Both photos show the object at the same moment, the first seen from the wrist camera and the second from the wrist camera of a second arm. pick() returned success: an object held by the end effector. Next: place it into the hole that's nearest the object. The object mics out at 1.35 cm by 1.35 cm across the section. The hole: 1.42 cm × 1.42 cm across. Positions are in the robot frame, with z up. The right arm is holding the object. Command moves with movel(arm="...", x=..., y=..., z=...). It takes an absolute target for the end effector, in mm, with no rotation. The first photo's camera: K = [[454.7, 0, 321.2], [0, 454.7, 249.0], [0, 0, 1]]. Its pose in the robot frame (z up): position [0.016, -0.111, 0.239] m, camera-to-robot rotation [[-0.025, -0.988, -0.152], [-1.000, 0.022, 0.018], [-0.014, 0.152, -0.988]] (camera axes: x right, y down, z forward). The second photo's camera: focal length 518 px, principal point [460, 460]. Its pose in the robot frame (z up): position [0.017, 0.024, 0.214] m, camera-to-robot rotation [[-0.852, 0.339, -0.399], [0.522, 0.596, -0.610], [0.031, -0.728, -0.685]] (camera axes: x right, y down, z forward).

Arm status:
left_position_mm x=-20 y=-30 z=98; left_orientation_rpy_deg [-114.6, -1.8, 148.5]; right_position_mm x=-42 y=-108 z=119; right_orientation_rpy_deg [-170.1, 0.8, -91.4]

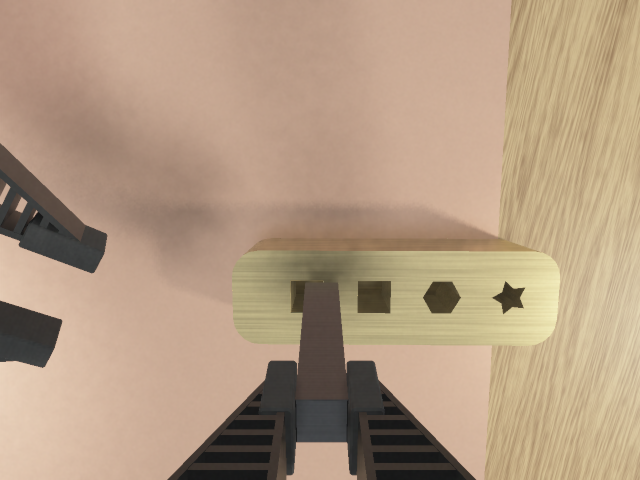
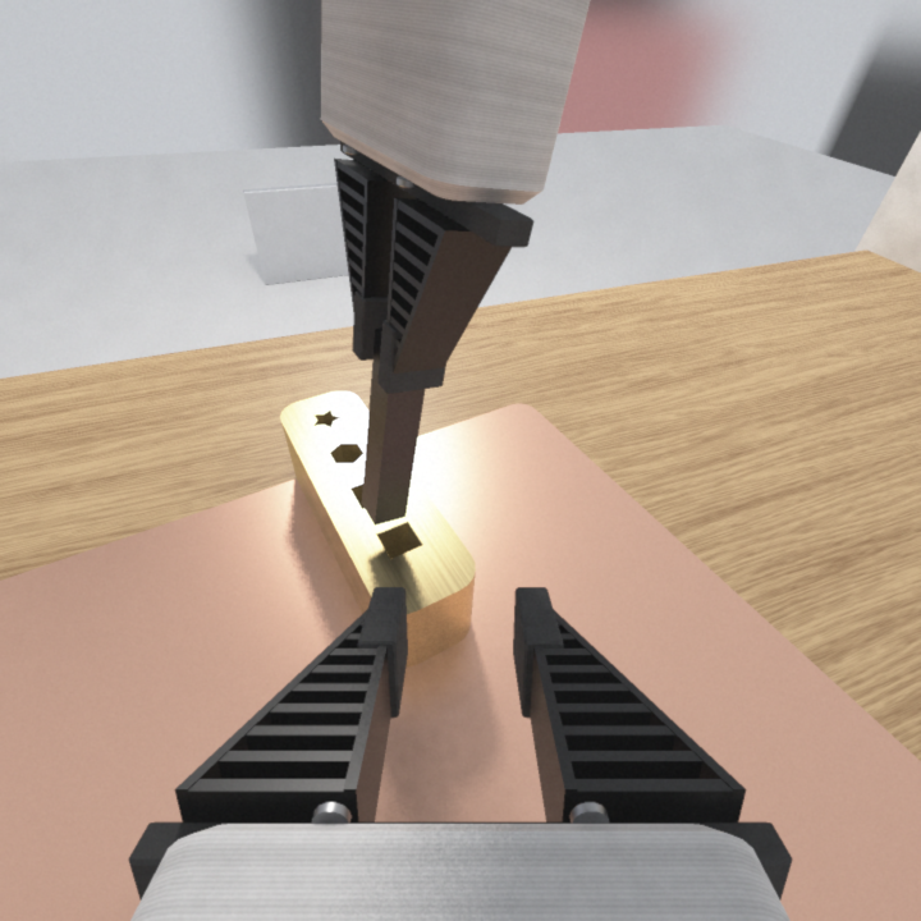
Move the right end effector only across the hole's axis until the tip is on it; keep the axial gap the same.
movel(arm="right", x=-45, y=-101, z=119)
